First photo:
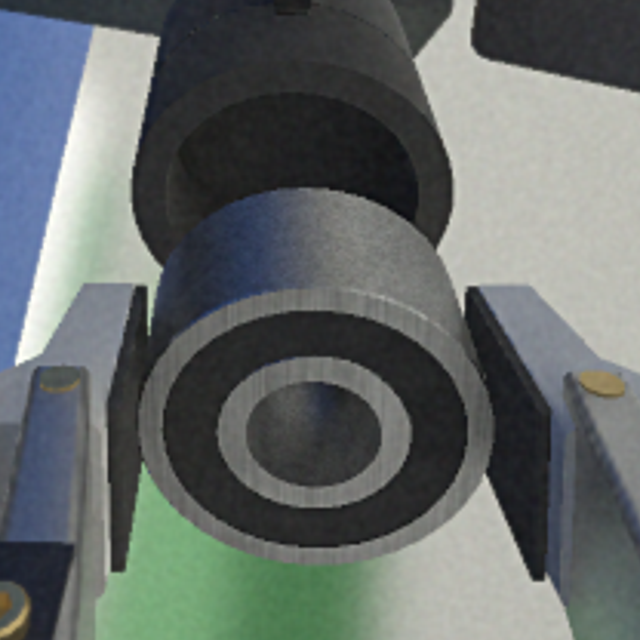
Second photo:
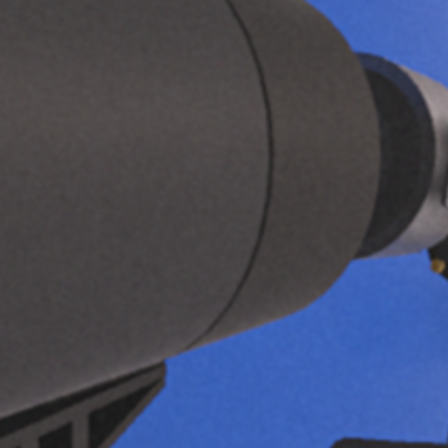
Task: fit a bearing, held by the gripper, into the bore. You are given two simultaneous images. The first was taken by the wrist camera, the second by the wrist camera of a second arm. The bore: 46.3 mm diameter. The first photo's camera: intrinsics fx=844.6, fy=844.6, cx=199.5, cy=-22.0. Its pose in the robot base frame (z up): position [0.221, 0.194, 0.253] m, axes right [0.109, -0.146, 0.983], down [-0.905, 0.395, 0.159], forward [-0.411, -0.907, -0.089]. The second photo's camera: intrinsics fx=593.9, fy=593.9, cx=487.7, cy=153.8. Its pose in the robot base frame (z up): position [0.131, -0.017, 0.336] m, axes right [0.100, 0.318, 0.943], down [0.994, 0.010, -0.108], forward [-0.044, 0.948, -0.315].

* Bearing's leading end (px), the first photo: [303, 319]
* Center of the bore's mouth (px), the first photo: [290, 200]
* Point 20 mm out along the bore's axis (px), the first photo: [295, 281]
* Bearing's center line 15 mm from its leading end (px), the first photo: [310, 396]
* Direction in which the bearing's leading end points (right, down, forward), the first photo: [0.06, -0.31, 0.95]
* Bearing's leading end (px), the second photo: [343, 154]
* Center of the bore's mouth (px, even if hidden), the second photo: [239, 154]
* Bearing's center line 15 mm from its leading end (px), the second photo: [382, 161]
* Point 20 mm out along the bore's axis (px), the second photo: [316, 154]
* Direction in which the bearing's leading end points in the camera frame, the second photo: [-0.40, -0.10, -0.91]
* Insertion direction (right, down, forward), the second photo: [-0.41, 0.00, -0.91]
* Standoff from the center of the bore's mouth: 28.0 mm
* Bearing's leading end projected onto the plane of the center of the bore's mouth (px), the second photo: [243, 154]
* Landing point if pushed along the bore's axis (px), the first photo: [294, 200]
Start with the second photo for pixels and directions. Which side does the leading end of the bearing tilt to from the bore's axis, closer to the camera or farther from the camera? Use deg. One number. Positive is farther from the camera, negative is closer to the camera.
0
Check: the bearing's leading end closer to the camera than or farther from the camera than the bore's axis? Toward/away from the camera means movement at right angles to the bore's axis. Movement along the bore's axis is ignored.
Closer
